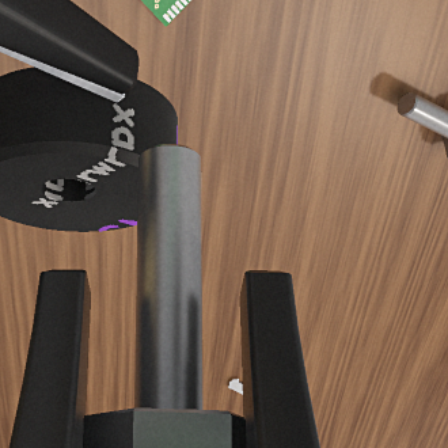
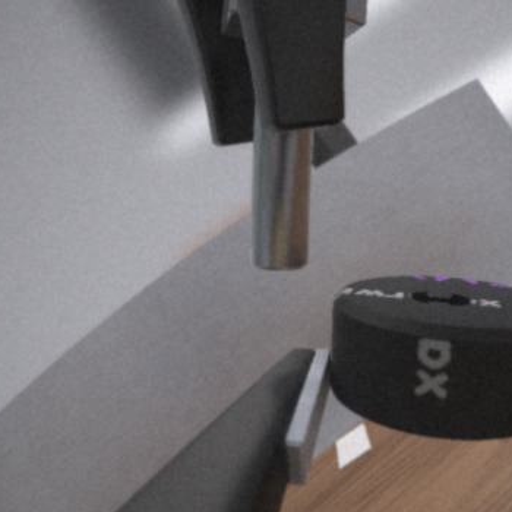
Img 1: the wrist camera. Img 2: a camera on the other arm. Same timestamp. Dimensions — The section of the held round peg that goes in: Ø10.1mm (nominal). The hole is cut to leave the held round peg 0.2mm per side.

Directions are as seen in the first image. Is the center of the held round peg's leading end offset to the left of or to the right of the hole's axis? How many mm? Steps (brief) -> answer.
Tip at [169, 156], hole at [68, 190]
Gap along the axis ≈ 3.0 mm
Pushed straight in, it lands at [169, 139]
Its miss has a component of 99.6 px to the right
Scale that way ≈ 5.66 px/mm
Offset = 99.6 / 5.66 = 17.6 mm
Answer: Right, 17.6 mm

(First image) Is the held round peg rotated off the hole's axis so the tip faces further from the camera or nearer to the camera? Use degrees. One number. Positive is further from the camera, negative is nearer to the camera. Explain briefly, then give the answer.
If it were straight, the held round peg would be seen about 64° from end-on
It's seen about 64° from end-on
Its rear end leans 64 - 64 = 0°
Answer: 0

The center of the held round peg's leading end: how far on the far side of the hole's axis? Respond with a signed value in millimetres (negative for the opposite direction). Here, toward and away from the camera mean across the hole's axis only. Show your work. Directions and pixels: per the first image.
The first image: tip at [169, 156], hole at [68, 190]
The second image: tip at [279, 266], hole at [441, 298]
Let g be the gap along the axis, d the offset away from the first image's camera, and s the offset to the right in the first image
s ≈ 17.6 mm
In the first image it looks -6.5 mm out along the axis: 0.92 g + 0.4 d - 0.03 s = -6.5
In the second image it looks -28.3 mm across the axis (right is positive): 0.82 d - 0.57 s = -28.3
Solving: g = 3.2 mm, d = -22.3 mm
Answer: -22.3
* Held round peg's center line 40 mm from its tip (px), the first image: [168, 403]
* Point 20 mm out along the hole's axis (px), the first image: [63, 291]
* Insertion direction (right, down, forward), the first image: [0.01, -0.96, 0.28]
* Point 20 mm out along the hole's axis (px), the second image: [450, 176]
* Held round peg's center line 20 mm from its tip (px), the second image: [282, 151]
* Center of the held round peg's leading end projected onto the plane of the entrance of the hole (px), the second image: [279, 283]
